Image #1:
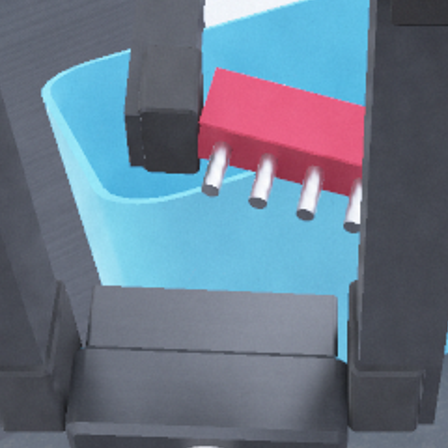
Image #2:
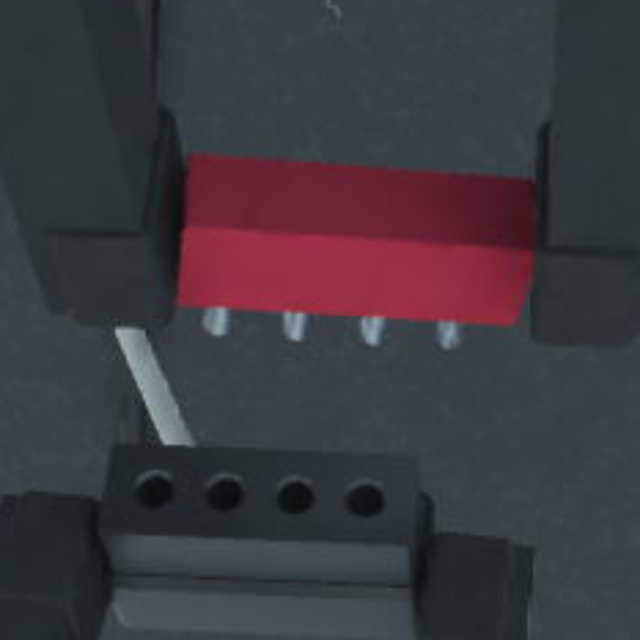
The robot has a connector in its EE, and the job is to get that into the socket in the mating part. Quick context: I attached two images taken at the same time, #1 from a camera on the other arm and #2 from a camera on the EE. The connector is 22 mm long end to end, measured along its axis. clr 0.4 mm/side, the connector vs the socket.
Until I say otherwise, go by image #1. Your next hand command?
Swing the connector's back end 10° left, pivoting on its leading end. Turn it 5° clockwise, as seen from its back end. Move the connector 10 mm left and 7 mm closer to the camera. Then guide it straight in.
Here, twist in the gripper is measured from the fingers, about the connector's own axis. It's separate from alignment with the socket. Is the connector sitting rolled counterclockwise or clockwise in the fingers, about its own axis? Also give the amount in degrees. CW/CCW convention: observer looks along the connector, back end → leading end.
6° counterclockwise
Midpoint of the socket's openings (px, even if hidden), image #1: (215, 311)
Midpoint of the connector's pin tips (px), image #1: (281, 209)
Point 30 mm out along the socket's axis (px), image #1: (224, 152)
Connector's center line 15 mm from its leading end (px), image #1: (299, 139)
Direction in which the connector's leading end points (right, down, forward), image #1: [-0.19, 0.86, -0.47]
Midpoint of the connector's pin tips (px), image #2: (335, 329)
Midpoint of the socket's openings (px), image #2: (260, 493)
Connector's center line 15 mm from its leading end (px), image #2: (354, 246)
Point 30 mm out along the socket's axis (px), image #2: (230, 351)
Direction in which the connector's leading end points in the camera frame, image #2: [-0.18, 0.56, 0.81]
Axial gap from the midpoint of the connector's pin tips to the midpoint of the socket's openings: 24 mm
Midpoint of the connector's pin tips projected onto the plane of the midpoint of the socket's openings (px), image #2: (348, 445)
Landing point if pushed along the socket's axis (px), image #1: (278, 336)
